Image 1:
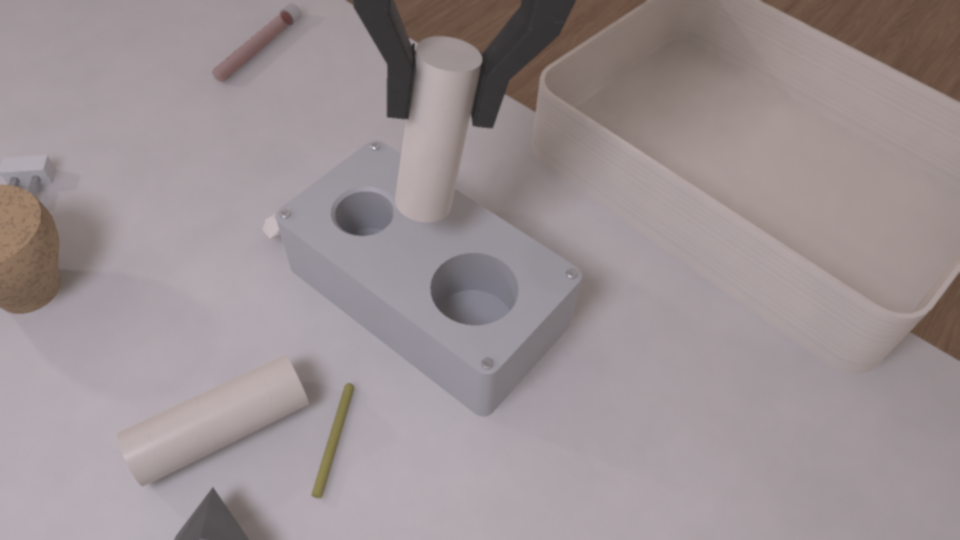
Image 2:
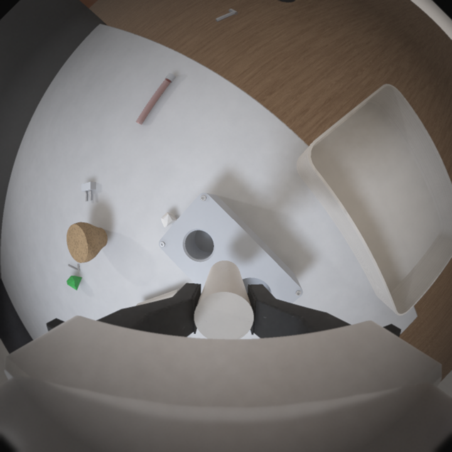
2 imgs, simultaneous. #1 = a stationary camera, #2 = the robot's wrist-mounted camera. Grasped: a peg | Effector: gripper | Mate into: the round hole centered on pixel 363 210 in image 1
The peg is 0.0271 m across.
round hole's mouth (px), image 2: (198, 245)
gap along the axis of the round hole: 26.2 mm
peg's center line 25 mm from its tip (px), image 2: (224, 284)
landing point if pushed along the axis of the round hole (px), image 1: (424, 237)
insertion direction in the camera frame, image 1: [-0.03, 0.59, 0.81]
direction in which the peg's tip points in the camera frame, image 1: [-0.19, 0.69, 0.70]
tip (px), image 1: (423, 203)

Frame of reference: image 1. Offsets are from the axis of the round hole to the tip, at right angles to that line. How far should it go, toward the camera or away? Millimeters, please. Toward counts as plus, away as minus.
-21.2 mm

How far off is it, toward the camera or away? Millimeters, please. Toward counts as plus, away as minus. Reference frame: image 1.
+21.2 mm
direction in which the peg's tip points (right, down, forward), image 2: [0.00, 0.01, 1.00]
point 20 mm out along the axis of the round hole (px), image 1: (360, 184)
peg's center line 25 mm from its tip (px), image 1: (430, 161)

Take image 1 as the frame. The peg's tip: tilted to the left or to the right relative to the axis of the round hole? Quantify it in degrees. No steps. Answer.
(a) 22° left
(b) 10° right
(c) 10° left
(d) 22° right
c

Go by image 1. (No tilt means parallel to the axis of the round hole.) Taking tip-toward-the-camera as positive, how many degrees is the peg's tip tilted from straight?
7 degrees

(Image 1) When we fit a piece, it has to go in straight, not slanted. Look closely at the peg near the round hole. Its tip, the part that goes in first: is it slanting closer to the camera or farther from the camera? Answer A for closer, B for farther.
A
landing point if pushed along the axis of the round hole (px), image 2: (229, 265)
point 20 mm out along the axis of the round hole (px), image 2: (191, 250)
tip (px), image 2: (224, 275)
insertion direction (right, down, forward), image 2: [0.16, -0.12, 0.98]

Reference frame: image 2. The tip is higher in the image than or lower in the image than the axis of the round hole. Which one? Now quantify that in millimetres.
19.5 mm lower

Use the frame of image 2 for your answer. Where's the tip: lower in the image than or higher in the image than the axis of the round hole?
lower

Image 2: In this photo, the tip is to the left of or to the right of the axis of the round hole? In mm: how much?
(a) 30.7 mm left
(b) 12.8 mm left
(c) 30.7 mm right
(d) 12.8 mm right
c

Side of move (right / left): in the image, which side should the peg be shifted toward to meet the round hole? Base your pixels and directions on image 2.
Left
